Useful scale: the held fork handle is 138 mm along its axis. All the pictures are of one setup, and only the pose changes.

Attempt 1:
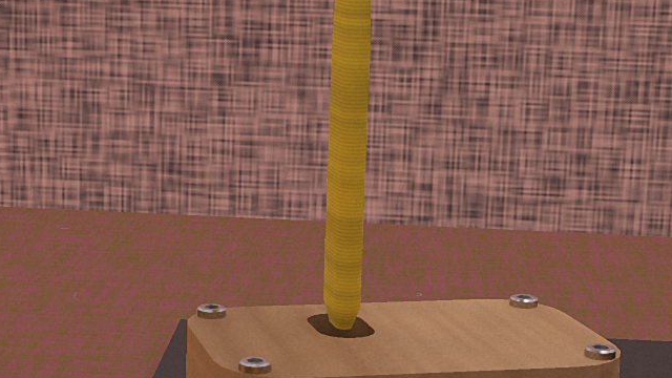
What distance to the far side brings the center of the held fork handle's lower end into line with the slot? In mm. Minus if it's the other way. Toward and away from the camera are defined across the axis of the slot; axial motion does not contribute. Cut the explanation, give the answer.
0
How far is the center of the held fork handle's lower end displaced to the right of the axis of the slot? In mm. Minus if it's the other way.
0
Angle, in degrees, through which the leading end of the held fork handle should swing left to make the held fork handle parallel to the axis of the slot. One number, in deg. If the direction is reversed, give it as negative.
0
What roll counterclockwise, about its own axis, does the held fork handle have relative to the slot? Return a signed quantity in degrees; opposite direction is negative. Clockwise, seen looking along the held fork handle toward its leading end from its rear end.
0
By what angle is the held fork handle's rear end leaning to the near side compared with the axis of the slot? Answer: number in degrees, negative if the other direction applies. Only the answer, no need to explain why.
0
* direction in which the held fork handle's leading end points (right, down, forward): [-0.02, 0.97, 0.23]
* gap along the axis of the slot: 0 mm

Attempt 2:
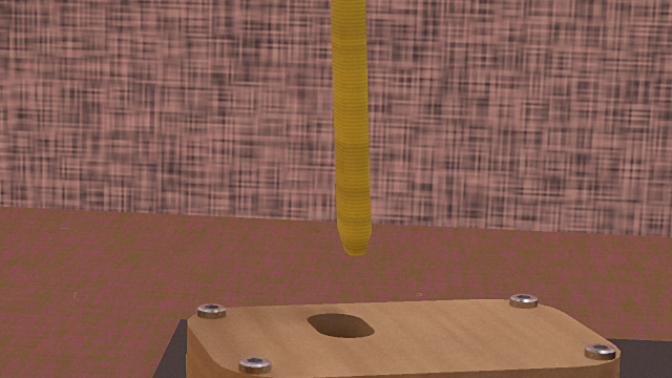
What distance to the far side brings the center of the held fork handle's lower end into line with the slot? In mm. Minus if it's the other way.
-7
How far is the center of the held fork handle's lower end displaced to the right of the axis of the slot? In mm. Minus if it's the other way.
2
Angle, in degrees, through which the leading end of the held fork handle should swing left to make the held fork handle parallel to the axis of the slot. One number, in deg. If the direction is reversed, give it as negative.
4
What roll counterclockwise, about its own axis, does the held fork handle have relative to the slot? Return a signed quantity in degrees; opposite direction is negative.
-4
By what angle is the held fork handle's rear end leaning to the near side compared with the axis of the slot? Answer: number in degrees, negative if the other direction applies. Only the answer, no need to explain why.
0
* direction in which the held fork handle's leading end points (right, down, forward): [0.04, 0.97, 0.23]
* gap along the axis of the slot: 12 mm

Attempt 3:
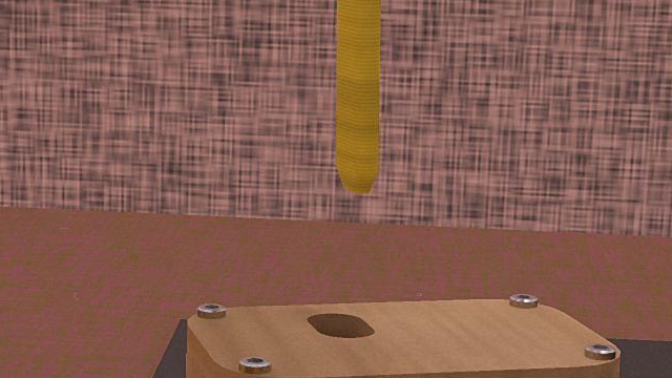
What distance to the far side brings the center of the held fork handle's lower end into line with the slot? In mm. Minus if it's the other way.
-7
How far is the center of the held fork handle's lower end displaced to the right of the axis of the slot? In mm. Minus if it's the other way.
2
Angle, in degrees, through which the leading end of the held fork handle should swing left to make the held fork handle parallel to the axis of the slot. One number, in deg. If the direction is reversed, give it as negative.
1
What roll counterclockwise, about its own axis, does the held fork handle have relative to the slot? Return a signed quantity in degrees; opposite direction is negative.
9
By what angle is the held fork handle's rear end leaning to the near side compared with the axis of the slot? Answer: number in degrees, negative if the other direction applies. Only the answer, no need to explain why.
1
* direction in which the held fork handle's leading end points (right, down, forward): [0.00, 0.97, 0.25]
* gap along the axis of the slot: 23 mm

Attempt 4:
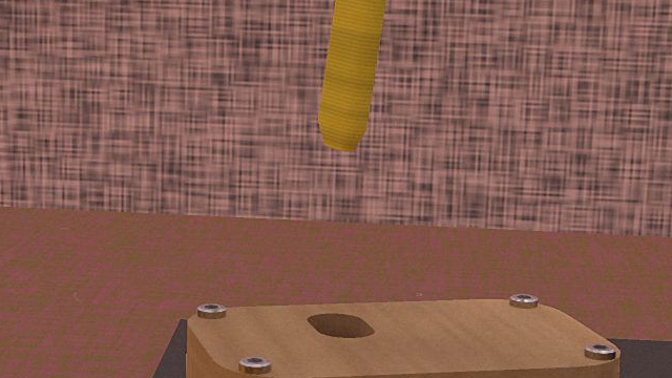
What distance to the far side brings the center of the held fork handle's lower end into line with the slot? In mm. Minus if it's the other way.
2
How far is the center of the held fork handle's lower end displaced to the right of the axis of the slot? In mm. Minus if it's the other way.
-1
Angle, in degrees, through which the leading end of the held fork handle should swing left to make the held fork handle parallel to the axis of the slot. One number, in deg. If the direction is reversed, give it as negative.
-6
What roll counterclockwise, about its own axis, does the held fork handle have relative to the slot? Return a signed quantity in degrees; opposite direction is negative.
17
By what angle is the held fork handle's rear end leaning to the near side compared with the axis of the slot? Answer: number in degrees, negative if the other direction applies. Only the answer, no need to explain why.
-2
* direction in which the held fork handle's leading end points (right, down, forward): [-0.14, 0.97, 0.20]
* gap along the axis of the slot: 32 mm

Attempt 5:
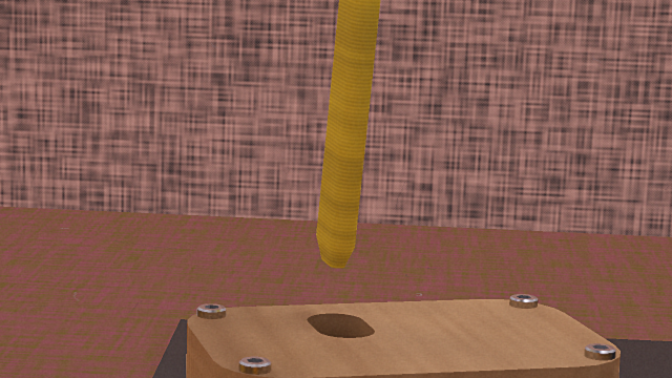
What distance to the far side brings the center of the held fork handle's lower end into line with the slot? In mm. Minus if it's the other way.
-4
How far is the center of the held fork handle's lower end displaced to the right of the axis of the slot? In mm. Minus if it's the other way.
-2
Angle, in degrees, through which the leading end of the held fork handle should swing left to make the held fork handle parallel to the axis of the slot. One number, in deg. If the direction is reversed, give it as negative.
-4
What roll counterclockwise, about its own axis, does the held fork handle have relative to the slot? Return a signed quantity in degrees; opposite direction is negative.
4
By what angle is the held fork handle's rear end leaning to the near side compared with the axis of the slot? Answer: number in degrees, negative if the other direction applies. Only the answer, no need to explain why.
3
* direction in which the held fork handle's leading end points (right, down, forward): [-0.08, 0.96, 0.28]
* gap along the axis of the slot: 10 mm

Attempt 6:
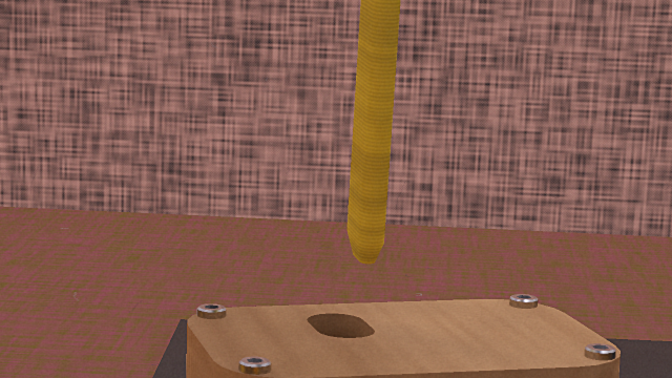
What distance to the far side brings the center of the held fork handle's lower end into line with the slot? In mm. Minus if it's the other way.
-1
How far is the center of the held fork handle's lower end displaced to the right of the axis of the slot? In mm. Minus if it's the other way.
4
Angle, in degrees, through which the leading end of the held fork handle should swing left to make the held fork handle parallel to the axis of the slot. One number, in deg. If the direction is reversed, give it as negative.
-1
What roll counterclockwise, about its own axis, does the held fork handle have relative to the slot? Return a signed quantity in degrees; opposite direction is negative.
0
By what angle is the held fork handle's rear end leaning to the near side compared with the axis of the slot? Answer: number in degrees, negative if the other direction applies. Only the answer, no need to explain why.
5
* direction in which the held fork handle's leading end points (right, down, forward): [-0.04, 0.95, 0.31]
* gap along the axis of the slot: 12 mm

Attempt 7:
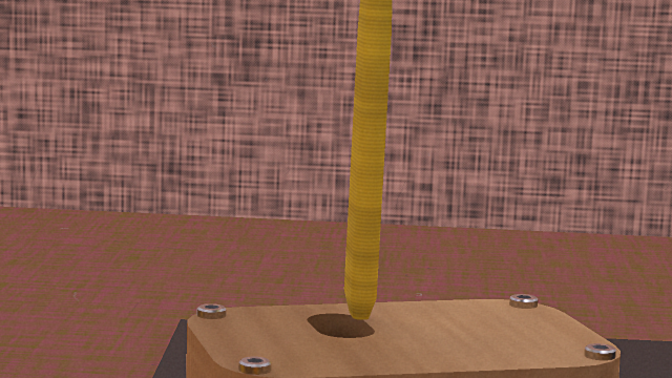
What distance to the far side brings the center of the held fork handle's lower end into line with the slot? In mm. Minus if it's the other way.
-2
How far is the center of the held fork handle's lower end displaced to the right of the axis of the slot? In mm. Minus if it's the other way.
3
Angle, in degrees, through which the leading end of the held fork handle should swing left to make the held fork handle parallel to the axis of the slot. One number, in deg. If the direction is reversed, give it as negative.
-1
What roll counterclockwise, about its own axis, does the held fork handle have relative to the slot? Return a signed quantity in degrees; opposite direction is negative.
-7
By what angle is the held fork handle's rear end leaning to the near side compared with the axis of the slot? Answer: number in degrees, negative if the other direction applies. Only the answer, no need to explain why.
-2
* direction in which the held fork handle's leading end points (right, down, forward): [-0.04, 0.98, 0.20]
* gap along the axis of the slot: 1 mm

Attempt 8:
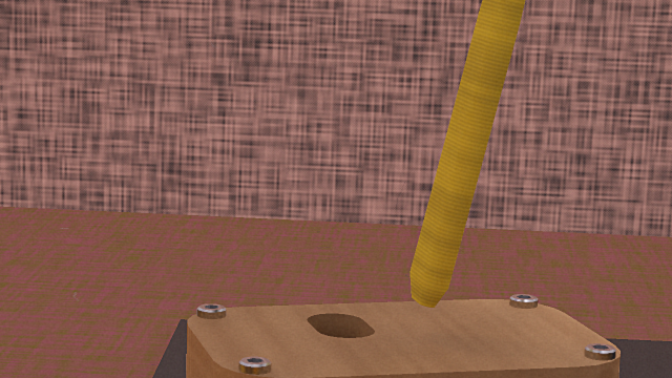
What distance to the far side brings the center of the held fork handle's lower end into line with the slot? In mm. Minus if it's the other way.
5
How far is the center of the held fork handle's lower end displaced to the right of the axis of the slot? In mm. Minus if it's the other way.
14
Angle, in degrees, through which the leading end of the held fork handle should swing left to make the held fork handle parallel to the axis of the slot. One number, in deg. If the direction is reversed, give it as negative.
-12
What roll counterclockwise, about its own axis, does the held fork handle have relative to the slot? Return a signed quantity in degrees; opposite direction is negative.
0
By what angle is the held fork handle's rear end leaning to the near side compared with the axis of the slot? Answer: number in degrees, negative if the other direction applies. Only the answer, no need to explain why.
-3
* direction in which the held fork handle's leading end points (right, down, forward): [-0.23, 0.95, 0.19]
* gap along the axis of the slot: 6 mm
